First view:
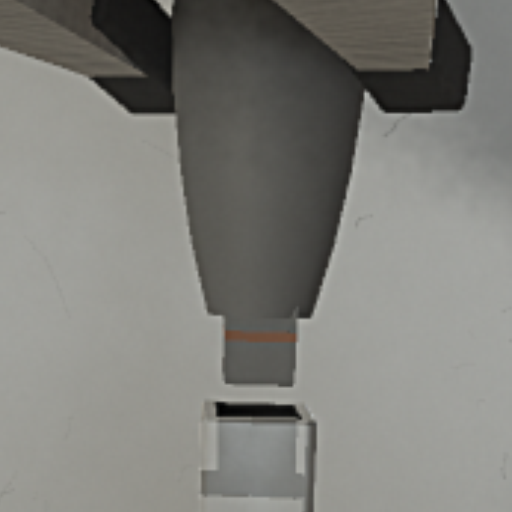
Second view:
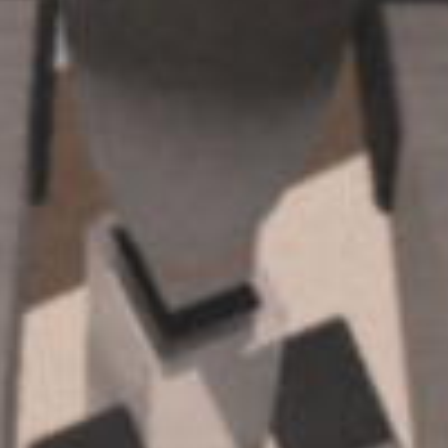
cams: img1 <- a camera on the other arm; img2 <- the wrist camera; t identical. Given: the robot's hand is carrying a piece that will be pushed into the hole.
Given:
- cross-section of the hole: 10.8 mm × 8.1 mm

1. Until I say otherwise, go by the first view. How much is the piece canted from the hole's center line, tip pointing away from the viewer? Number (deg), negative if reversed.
0
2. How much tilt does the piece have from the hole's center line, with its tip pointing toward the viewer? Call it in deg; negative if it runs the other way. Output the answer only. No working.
0
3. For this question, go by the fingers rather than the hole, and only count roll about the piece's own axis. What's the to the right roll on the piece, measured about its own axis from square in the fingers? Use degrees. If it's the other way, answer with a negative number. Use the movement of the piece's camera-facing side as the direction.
25
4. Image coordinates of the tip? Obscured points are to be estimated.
x=257, y=380
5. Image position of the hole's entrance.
x=256, y=410
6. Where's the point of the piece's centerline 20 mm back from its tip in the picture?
x=264, y=193
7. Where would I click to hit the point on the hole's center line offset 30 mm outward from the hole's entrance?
x=267, y=127
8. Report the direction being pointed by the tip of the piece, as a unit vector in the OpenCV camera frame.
[-0.03, 0.99, 0.16]
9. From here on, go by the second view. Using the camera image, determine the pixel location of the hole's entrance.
x=185, y=267
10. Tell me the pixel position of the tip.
x=185, y=246
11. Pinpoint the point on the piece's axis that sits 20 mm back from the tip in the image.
x=195, y=111
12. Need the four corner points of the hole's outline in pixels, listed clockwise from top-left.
x=114, y=232, x=201, y=198, x=258, y=303, x=168, y=339
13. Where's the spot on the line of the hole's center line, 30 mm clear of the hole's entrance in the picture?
x=201, y=61
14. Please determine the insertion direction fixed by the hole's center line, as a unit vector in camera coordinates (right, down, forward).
[0.00, 0.67, 0.74]
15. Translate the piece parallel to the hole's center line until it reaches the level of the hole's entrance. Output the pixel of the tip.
x=183, y=266
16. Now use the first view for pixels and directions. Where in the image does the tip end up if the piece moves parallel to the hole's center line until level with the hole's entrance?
x=255, y=410
